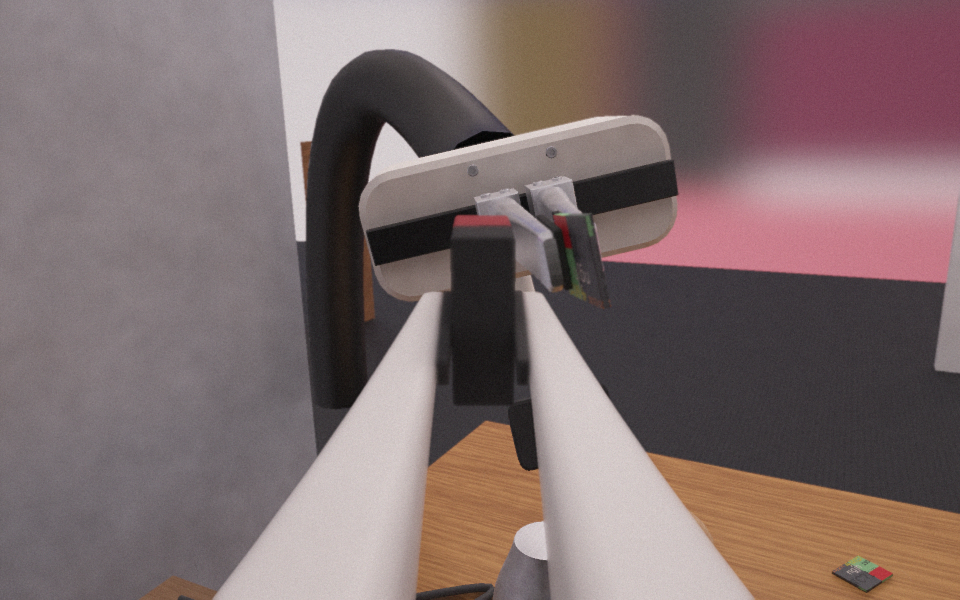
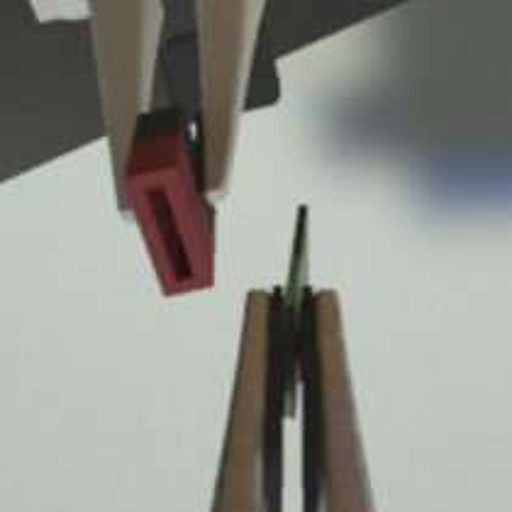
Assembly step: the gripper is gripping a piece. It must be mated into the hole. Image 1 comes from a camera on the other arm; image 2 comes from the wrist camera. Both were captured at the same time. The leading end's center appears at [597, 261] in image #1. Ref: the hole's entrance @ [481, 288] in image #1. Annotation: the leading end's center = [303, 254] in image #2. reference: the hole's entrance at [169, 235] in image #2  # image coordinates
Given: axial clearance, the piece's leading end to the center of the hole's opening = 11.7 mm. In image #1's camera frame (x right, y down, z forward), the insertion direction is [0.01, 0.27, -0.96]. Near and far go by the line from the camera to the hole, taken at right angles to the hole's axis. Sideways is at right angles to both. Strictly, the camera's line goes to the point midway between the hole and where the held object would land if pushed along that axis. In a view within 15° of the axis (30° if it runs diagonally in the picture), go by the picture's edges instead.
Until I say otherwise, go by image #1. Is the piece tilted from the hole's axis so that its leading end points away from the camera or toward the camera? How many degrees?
toward, 5°
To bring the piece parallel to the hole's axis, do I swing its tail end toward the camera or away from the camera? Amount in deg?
toward, 5°
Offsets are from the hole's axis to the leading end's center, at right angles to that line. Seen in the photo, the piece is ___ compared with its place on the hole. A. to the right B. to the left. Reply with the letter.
A
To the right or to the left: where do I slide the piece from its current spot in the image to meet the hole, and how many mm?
To the left, 28.2 mm
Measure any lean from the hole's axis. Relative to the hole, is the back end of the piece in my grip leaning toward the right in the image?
No
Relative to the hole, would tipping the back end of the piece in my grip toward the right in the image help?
Yes
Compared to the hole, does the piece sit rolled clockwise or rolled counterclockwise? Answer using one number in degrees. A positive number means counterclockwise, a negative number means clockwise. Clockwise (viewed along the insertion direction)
-12
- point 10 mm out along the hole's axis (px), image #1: [481, 277]
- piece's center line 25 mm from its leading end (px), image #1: [571, 255]
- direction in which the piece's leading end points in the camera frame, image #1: [0.14, 0.13, -0.98]
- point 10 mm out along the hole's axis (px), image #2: [166, 265]
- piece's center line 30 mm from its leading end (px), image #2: [290, 354]
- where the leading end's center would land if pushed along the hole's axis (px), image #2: [298, 219]
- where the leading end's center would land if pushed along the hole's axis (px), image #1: [606, 272]
